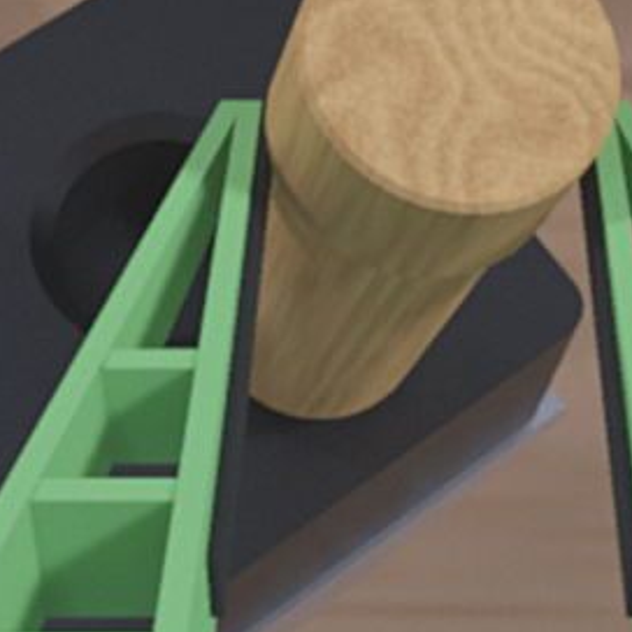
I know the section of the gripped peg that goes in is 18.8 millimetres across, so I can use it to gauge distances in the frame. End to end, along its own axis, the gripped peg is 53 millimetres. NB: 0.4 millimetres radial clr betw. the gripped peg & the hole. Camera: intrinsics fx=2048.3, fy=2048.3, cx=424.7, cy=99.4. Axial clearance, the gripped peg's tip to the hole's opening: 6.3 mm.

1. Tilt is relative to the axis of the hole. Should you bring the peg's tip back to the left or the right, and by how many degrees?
The right, 8°
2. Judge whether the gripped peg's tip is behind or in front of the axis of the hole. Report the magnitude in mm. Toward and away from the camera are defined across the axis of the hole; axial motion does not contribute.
in front, 10 mm
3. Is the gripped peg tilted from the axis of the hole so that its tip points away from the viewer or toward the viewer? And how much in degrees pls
away, 1 degree
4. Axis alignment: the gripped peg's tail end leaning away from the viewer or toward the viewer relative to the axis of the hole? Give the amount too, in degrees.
toward, 1 degree
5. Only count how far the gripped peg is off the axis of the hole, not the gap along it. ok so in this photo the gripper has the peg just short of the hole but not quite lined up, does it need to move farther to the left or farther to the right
farther to the left
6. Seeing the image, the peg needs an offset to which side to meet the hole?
The left
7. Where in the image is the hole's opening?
(160, 229)
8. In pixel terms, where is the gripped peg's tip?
(315, 312)
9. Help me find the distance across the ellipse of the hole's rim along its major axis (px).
217 px
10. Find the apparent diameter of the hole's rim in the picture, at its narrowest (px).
199 px
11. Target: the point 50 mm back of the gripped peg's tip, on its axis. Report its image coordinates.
(450, 75)
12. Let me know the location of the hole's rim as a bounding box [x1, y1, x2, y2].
[51, 131, 267, 331]
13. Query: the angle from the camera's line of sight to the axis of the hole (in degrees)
21 degrees
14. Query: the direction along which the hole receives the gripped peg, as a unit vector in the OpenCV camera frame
[-0.08, 0.42, 0.90]
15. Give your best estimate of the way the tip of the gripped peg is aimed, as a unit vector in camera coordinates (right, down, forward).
[-0.22, 0.40, 0.89]
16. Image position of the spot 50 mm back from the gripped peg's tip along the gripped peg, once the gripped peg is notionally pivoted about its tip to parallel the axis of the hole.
(343, 61)
